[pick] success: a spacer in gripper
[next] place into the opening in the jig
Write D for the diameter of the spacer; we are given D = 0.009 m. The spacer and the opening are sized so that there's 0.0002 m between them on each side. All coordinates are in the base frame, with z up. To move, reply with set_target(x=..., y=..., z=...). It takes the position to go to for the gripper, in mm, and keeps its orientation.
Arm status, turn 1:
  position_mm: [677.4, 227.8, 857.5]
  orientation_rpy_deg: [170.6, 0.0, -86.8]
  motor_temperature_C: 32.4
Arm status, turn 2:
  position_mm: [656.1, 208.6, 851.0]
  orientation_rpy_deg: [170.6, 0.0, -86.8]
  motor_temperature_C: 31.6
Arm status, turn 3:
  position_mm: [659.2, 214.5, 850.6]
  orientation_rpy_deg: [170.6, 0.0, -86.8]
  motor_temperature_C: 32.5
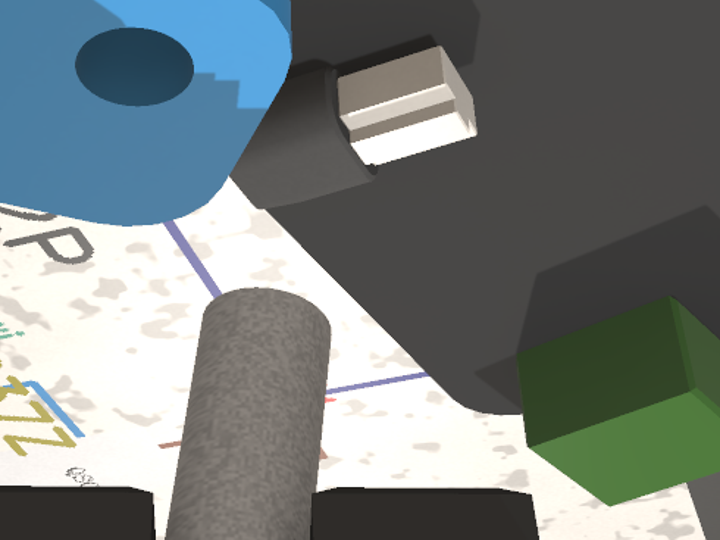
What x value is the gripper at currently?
659.2 mm
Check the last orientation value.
[170.6, 0.0, -86.8]
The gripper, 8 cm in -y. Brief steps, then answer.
Now at [659.2, 214.5, 850.6]
Move by [0.0, -80.0, 0.0]
x: 659.2 + 0.0 = 659.2
y: 214.5 - 80.0 = 134.5
z: 850.6 + 0.0 = 850.6
So: set_target(x=659.2, y=134.5, z=850.6)
